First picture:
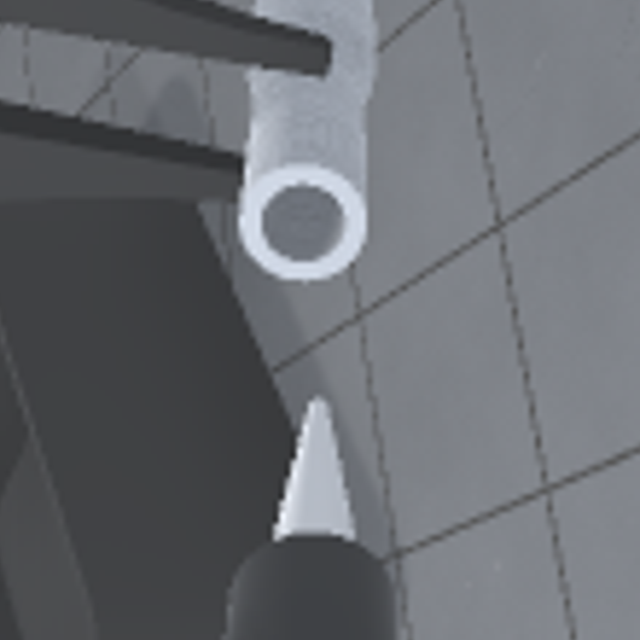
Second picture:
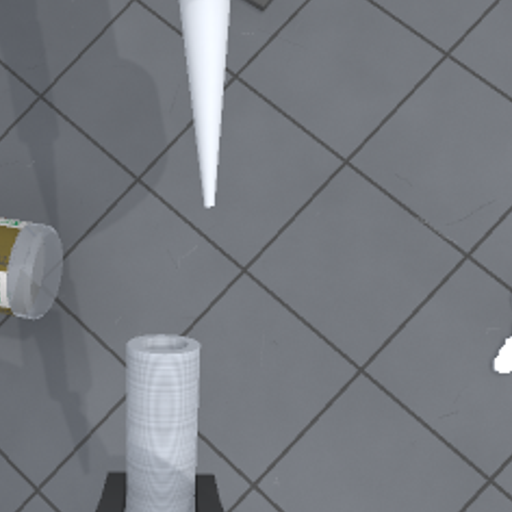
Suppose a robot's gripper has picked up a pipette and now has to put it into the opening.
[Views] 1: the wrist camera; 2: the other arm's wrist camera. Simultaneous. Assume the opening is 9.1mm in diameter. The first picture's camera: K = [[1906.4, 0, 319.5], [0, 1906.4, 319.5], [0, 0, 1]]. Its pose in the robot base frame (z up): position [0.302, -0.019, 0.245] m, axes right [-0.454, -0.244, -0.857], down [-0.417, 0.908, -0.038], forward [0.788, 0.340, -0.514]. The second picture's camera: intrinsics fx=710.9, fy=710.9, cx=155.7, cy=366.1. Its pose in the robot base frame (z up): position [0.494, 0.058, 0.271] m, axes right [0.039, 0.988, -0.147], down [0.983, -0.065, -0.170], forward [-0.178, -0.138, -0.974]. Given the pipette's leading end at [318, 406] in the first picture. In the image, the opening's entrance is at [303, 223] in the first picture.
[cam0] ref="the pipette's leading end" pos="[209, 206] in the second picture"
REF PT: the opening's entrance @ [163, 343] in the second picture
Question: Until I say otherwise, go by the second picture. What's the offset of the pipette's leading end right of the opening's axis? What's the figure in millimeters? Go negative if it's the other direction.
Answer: 8
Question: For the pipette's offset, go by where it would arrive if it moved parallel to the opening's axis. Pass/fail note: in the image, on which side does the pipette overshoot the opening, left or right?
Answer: Right
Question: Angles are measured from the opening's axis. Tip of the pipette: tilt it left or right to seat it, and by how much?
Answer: Left by 4°
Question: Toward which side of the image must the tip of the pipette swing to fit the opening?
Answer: Left
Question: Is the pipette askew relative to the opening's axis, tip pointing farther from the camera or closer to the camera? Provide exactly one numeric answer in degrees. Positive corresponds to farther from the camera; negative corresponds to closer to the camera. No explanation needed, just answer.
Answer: 1
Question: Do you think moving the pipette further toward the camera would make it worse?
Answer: No
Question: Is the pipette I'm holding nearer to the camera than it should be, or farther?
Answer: It's farther than it should be.
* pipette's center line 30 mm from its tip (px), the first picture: [314, 569]
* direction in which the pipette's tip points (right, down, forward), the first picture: [0.01, -0.40, 0.91]
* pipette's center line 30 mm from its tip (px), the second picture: [205, 22]
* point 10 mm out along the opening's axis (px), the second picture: [164, 290]
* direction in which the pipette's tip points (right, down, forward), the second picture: [0.05, 0.95, 0.30]
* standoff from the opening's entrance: 25 mm
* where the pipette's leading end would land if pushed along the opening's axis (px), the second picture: [204, 340]
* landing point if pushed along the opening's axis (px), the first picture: [321, 291]
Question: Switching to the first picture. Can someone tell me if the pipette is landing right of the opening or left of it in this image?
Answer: It's landing right of it.
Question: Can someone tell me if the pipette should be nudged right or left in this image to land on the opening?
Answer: It should be nudged left.
